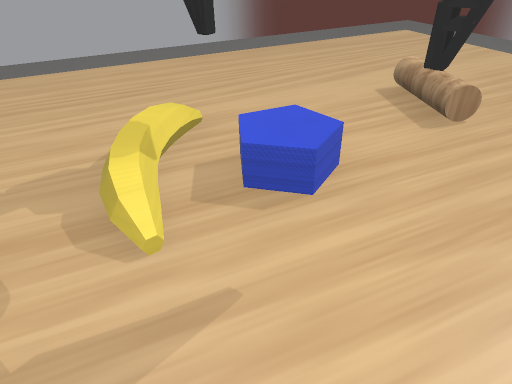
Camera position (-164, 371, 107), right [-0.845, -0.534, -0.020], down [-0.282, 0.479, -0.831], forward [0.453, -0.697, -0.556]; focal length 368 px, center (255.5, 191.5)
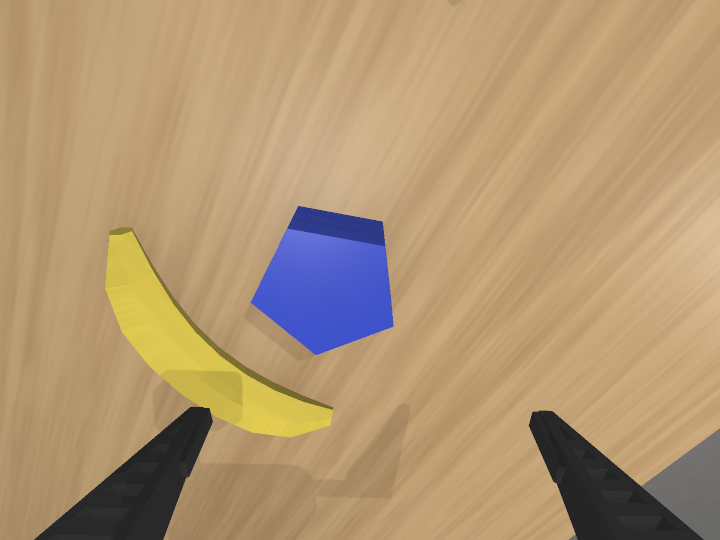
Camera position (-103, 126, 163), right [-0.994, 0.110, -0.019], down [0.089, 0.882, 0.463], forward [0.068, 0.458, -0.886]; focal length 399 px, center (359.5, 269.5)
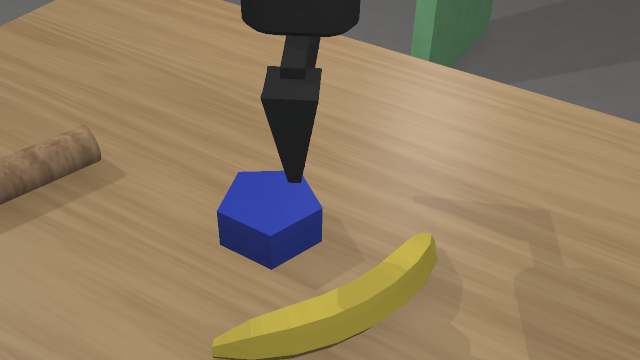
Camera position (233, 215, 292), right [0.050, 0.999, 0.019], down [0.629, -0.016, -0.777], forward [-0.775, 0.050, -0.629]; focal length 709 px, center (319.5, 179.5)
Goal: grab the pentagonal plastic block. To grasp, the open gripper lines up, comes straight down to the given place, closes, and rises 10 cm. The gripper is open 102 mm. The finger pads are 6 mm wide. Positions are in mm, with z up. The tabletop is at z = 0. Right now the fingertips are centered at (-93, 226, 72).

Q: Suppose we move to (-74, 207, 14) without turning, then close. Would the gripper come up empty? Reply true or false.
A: false

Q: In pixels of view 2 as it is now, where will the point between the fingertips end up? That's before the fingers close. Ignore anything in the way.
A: (320, 282)

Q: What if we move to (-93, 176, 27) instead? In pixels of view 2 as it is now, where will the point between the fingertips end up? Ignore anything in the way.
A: (355, 219)

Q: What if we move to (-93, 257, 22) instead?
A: (375, 378)
